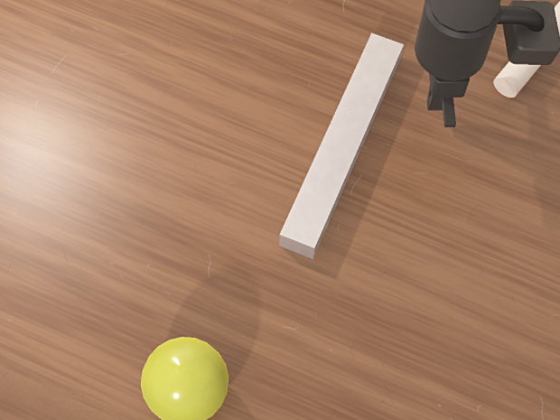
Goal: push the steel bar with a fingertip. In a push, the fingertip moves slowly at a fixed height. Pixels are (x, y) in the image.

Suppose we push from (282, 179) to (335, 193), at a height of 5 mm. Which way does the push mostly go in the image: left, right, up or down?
right

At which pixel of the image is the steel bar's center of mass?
(343, 141)

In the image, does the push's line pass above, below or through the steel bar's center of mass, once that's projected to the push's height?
Below it

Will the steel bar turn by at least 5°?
Yes
